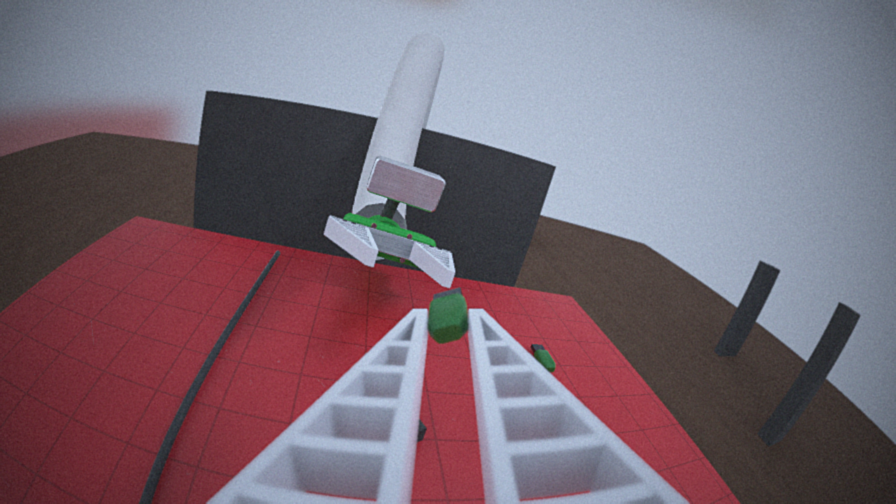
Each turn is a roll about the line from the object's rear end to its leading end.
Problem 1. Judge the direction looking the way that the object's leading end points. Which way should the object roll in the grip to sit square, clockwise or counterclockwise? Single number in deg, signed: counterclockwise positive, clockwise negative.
-16.3
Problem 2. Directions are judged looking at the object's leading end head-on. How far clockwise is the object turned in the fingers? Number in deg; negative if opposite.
+16.3
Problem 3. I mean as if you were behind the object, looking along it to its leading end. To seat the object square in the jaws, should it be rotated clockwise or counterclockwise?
clockwise
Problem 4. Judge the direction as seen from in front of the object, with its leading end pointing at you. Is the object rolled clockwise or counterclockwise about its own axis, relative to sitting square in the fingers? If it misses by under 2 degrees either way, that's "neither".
clockwise
